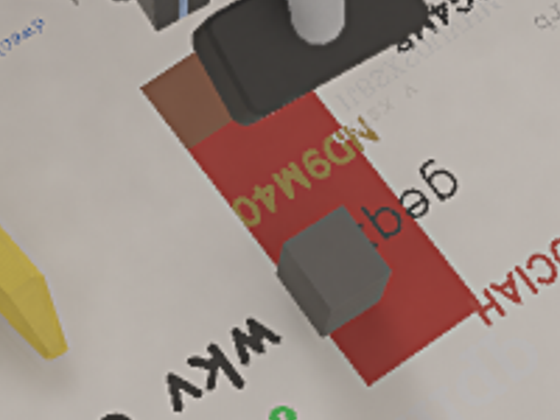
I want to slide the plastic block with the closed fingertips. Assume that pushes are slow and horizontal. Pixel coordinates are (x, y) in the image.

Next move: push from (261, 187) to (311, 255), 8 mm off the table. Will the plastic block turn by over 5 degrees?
No.
